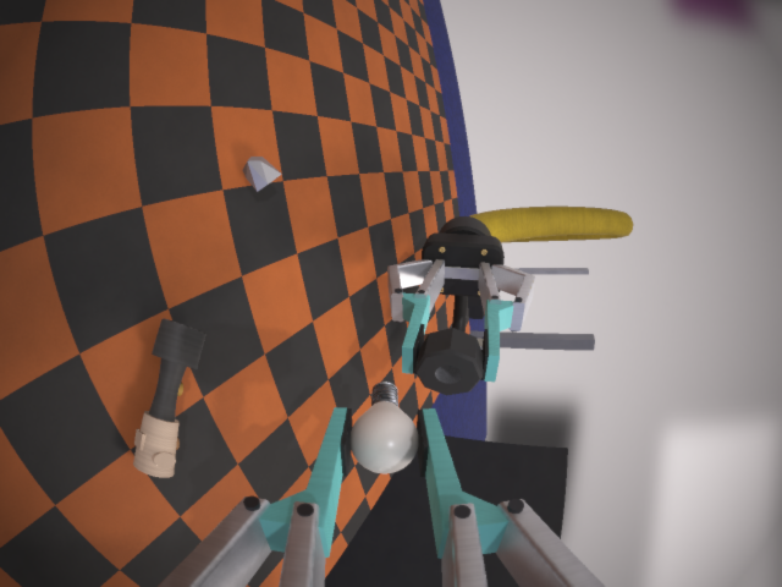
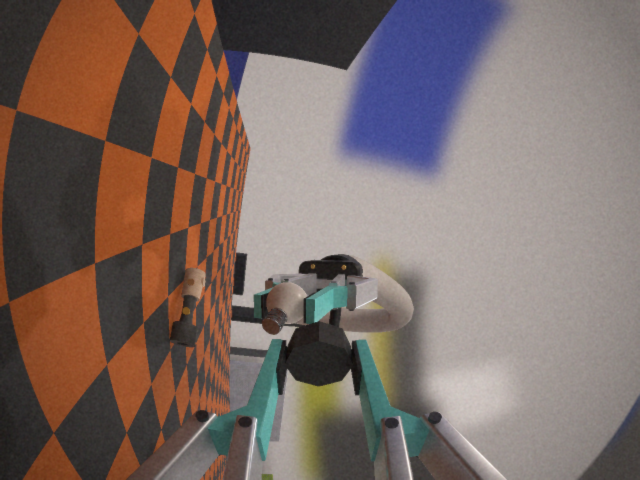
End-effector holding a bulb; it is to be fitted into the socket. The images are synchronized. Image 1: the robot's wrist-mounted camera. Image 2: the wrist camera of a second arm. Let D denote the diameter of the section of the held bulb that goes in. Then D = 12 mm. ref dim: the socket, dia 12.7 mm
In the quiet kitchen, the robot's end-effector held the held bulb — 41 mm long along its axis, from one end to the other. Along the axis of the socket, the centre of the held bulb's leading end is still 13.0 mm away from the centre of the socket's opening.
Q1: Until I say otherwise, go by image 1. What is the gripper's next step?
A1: Swing the bulb's tail end 13.2 degrees left and 4.5 degrees farther from the camera, pivoting on its leading end. Move the bulb 27.1 mm right and 5.2 mm closer to the camera. Then slide it straight in.

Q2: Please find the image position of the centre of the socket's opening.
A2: [448, 374]

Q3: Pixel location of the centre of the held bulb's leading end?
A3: [384, 389]

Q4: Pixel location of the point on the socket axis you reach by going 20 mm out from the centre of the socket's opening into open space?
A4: [443, 408]

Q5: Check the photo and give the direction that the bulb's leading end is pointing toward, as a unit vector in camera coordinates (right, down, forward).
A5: [-0.01, -0.52, 0.85]

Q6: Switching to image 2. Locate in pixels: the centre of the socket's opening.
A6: [319, 344]

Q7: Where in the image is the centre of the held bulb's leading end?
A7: [270, 327]

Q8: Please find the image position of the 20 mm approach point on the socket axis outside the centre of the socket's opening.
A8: [319, 322]

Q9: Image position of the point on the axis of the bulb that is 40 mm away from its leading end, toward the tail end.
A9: [293, 294]

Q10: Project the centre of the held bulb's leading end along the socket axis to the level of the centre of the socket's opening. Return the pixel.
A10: [267, 342]

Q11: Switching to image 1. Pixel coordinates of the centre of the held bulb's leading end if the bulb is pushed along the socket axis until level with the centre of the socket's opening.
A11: [391, 369]

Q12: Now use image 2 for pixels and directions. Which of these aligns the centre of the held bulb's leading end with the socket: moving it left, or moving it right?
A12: right

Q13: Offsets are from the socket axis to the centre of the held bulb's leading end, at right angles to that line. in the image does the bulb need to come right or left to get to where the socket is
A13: right
